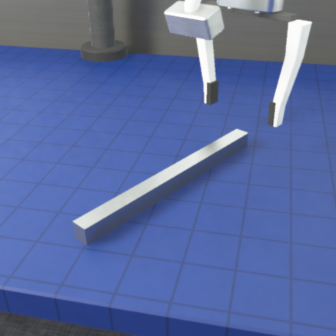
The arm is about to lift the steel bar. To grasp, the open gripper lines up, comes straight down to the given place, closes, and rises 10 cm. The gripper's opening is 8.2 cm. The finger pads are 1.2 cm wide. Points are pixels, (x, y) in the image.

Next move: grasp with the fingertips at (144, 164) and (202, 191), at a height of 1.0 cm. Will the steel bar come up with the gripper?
Yes.
